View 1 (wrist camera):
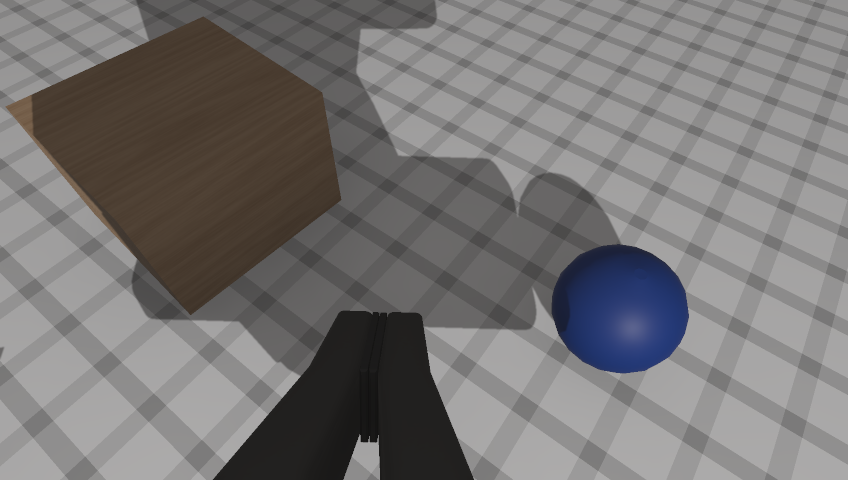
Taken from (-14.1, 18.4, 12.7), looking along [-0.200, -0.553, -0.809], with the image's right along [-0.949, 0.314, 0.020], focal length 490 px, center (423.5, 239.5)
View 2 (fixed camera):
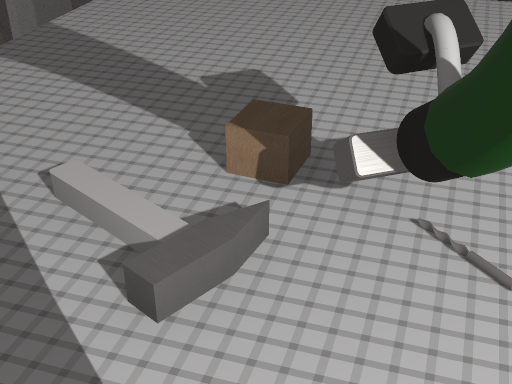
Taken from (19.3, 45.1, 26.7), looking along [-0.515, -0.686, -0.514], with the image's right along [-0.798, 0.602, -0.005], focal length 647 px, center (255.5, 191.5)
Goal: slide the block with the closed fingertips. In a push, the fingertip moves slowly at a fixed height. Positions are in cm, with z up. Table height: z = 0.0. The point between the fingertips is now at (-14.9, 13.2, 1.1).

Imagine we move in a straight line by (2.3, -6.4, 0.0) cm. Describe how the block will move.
It slides, and turns counterclockwise by about 15° (seen from above).
